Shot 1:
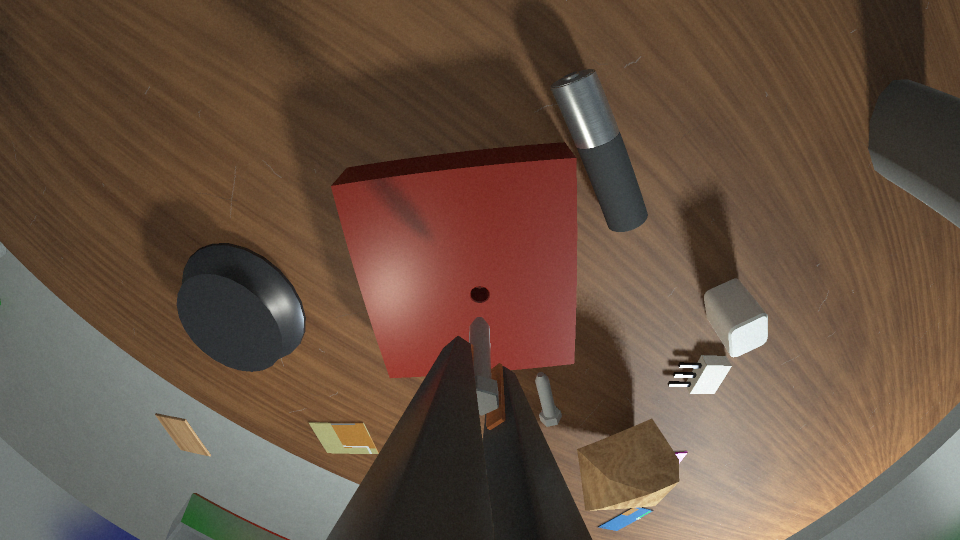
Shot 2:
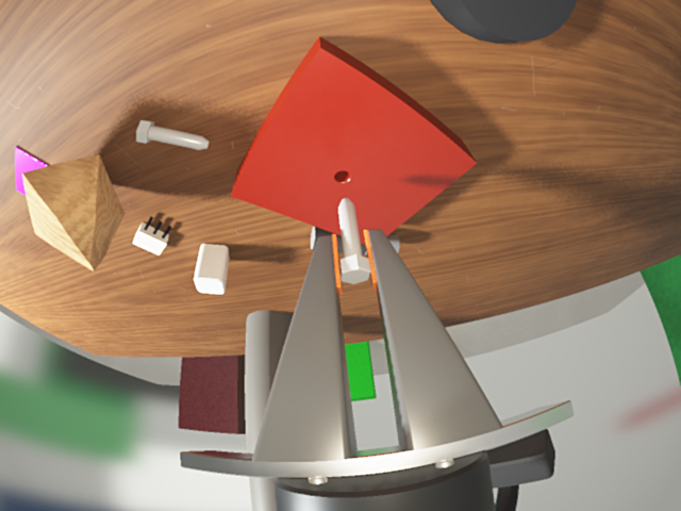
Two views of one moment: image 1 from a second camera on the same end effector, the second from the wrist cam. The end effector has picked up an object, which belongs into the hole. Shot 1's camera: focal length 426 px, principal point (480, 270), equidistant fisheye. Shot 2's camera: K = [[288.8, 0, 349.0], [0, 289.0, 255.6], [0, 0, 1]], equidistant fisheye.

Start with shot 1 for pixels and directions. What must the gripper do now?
It's lined up and straight, so slide it straight in.
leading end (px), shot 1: (479, 320)
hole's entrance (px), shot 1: (479, 294)
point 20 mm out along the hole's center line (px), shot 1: (479, 324)
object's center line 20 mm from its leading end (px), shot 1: (479, 356)
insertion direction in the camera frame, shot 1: [0.00, -0.53, 0.85]
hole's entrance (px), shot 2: (342, 177)
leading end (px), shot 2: (345, 200)
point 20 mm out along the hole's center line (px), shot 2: (346, 204)
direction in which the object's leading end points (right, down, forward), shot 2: [-0.10, -0.83, 0.55]
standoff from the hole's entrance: 17.6 mm
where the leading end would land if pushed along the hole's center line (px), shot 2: (342, 177)
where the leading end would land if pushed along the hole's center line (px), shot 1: (479, 294)
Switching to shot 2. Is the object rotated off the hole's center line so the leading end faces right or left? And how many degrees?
0°
